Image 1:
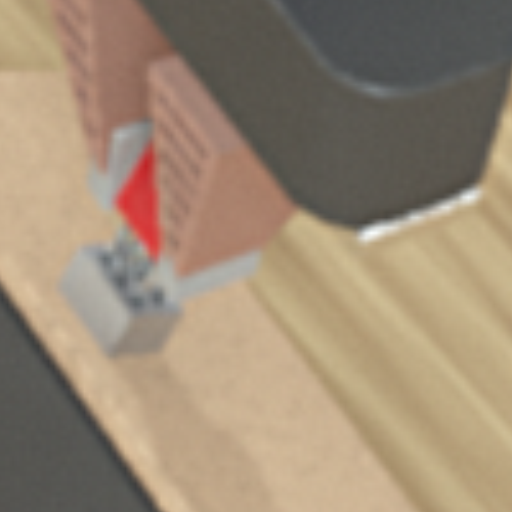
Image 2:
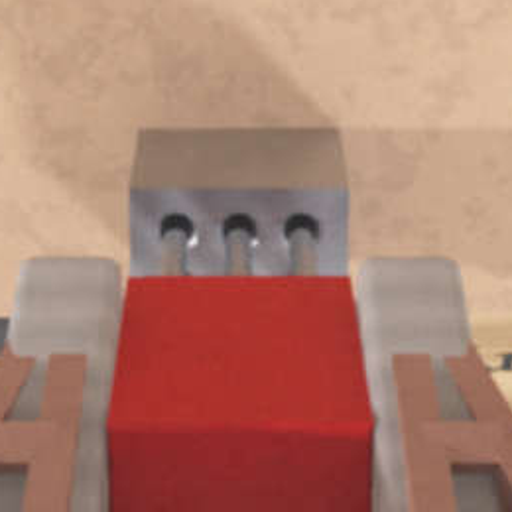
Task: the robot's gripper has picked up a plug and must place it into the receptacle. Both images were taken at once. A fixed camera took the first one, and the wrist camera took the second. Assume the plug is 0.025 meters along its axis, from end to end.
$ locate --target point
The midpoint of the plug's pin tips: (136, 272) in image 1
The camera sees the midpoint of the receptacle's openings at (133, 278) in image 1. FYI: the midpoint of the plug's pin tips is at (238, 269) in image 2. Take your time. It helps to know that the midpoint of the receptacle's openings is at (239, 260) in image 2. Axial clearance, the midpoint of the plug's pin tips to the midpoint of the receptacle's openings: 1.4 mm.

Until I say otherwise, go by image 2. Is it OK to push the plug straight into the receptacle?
Yes. It's lined up and straight, so guide it straight in.
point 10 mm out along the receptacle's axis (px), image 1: (157, 237)
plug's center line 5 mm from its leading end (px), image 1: (149, 252)
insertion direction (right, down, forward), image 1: [-0.47, 0.66, 0.59]
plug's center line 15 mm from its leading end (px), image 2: (239, 396)
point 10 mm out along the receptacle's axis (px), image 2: (239, 338)
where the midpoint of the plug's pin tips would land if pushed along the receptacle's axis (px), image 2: (238, 259)
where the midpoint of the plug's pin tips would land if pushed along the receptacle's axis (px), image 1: (133, 278)
